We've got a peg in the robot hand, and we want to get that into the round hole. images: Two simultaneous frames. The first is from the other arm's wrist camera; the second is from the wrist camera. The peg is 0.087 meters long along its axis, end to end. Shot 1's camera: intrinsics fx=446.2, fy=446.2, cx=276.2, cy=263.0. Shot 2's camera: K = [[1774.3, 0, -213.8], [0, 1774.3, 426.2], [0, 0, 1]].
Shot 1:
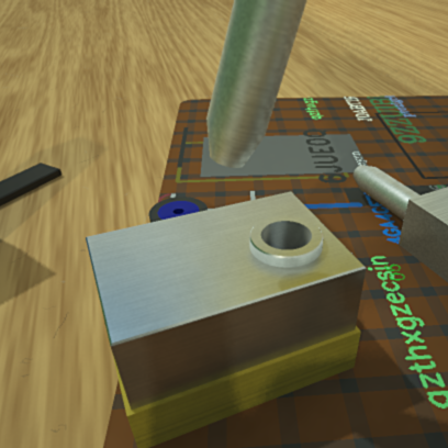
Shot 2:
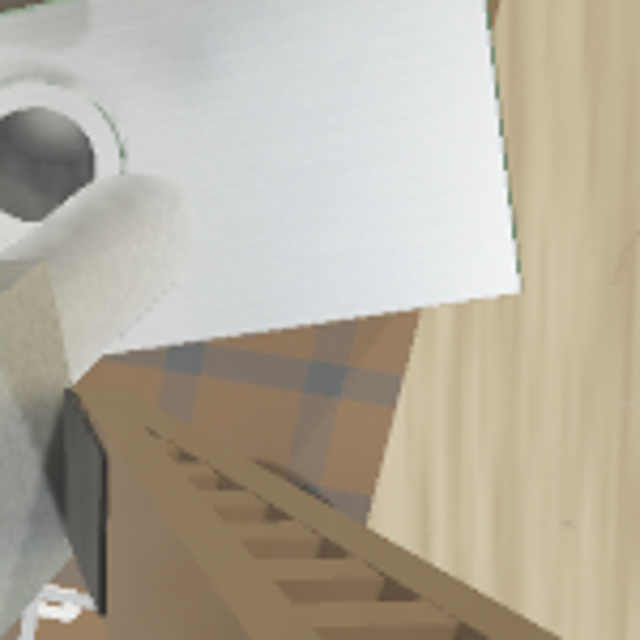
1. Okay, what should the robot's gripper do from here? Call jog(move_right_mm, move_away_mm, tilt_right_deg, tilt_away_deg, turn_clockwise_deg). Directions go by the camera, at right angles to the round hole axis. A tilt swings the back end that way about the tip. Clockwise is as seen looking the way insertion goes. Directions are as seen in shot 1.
jog(16.5, 8.1, -17, -4, 0)
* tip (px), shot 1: [227, 159]
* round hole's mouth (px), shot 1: [286, 234]
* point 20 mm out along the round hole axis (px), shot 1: [288, 176]
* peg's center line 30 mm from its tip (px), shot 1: [261, 35]
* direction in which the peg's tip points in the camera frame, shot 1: [-0.31, 0.79, 0.53]
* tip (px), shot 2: [157, 211]
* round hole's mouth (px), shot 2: [35, 165]
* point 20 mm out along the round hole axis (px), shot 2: [14, 219]
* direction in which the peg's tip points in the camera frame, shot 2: [0.53, -0.42, 0.73]
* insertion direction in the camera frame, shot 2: [0.25, -0.45, 0.86]
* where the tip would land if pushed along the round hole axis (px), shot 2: [173, 132]
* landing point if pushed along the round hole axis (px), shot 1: [232, 250]
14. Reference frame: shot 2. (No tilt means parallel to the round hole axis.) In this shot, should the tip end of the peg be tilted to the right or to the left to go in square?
It should be tilted to the left.
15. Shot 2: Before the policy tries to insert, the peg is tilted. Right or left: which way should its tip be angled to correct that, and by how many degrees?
Left, 17 degrees
